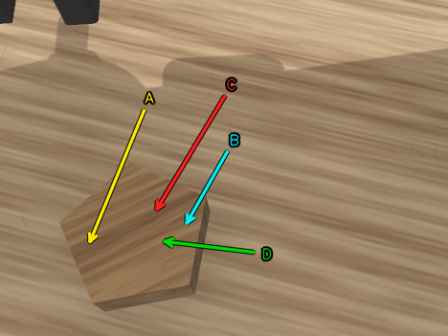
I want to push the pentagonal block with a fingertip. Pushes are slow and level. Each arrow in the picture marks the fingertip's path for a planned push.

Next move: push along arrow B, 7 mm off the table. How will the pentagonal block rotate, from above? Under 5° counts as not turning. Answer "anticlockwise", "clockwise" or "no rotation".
clockwise
